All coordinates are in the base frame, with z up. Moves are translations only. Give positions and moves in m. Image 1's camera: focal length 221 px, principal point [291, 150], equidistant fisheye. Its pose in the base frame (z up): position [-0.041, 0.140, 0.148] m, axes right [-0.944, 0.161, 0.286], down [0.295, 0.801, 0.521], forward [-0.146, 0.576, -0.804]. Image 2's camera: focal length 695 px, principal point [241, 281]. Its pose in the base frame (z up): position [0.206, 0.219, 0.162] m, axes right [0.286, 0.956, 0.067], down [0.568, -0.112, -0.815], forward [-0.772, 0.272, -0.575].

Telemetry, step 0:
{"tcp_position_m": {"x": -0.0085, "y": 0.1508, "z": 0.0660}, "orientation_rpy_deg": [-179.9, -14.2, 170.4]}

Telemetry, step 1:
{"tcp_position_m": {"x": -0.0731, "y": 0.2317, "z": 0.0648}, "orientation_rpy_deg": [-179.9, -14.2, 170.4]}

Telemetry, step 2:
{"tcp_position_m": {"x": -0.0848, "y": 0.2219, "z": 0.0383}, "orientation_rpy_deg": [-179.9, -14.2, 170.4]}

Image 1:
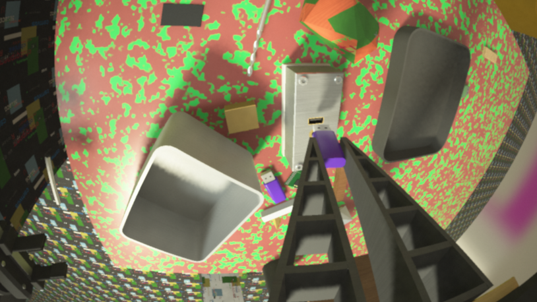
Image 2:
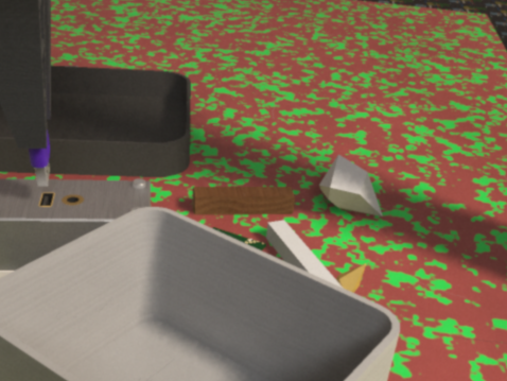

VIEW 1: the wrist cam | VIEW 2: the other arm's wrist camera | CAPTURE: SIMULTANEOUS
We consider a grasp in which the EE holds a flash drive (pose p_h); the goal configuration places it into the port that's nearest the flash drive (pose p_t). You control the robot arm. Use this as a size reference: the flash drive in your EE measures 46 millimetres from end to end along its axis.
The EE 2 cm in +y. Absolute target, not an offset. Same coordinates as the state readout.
{"x": -0.0848, "y": 0.2419, "z": 0.0383}
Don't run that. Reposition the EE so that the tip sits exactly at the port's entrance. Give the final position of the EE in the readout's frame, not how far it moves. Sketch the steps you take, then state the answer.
Now at {"x": -0.0848, "y": 0.2219, "z": 0.0383}
Move by {"x": -0.0007, "y": 0.0003, "z": -0.0117}
x: -0.0848 - 0.0007 = -0.0855
y: 0.2219 + 0.0003 = 0.2222
z: 0.0383 - 0.0117 = 0.0266
Answer: {"x": -0.0855, "y": 0.2222, "z": 0.0266}
